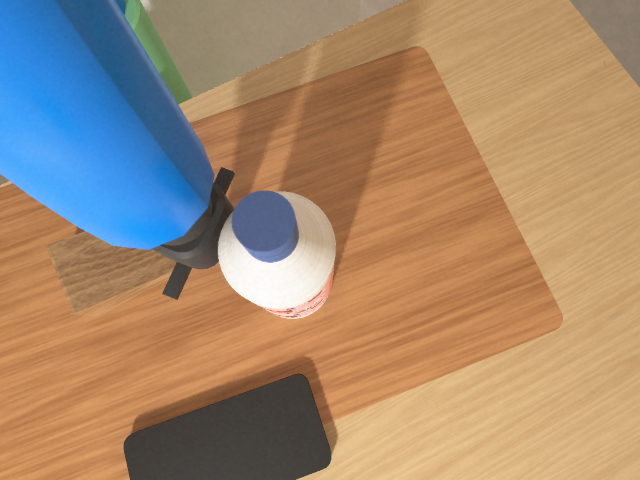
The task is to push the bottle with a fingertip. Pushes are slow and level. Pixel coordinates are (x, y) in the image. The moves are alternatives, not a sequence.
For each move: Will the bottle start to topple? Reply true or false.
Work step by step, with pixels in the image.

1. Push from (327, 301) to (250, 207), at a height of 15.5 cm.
Center of mass: (285, 263)
The push is 15.5 cm up, and the edge of the base is 3.3 cm past the center of mass.
Tipping takes table friction over about 0.2, and most tables have more.
Answer: true

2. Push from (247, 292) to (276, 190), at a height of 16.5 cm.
Center of mass: (285, 263)
The push is 16.5 cm up, and the edge of the base is 3.3 cm past the center of mass.
Tipping takes table friction over about 0.2, and most tables have more.
Answer: true
